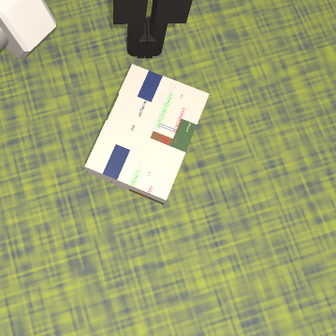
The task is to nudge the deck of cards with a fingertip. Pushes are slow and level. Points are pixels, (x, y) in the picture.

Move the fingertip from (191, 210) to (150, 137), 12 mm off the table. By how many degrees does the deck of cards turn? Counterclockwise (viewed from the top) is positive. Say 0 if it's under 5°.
-27
